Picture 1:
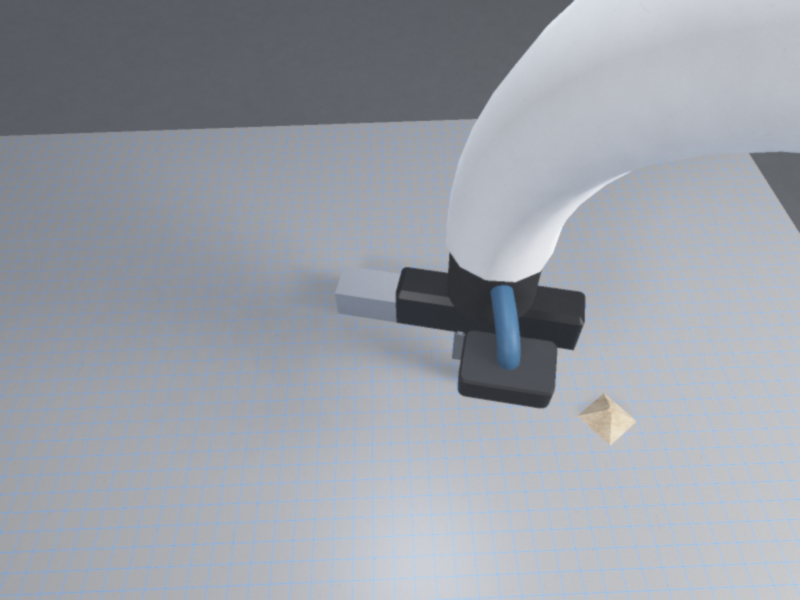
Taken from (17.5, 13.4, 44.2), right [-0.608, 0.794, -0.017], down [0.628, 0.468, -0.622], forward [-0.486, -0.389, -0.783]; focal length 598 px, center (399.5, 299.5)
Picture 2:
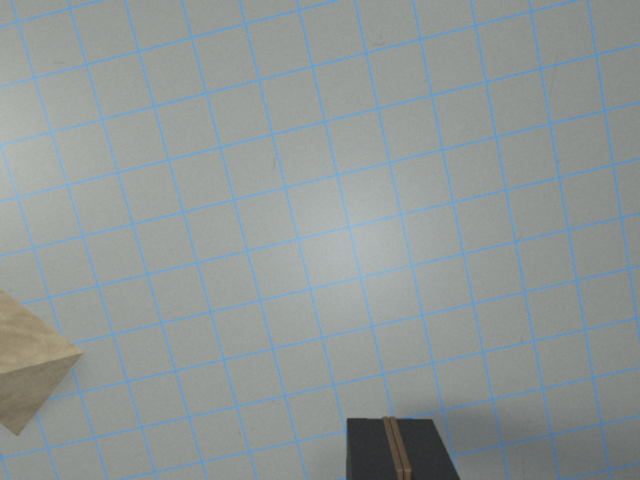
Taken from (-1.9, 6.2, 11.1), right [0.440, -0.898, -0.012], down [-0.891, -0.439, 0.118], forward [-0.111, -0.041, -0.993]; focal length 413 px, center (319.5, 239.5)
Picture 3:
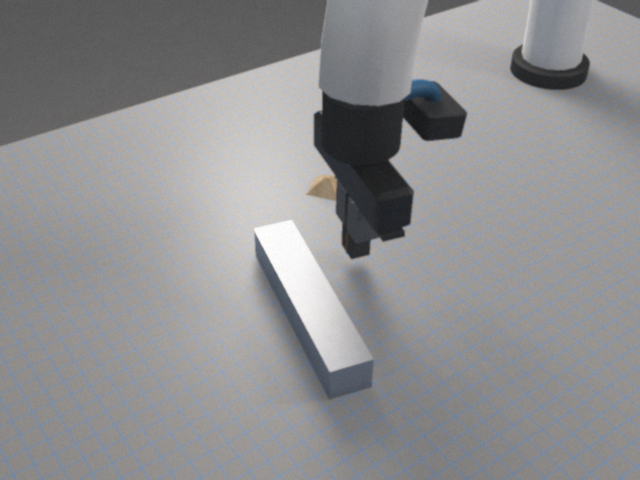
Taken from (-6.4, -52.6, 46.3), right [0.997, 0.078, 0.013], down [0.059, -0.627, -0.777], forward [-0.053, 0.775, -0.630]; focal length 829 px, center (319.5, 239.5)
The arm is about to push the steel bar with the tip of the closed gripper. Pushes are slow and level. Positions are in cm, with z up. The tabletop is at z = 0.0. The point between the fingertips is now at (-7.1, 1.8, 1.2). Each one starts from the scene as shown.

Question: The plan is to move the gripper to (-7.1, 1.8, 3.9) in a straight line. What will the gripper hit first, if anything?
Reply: Nothing

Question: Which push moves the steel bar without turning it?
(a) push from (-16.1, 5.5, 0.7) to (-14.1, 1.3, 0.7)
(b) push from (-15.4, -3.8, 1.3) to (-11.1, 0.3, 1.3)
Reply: (a)

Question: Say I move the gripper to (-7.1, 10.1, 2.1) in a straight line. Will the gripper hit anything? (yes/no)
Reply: no
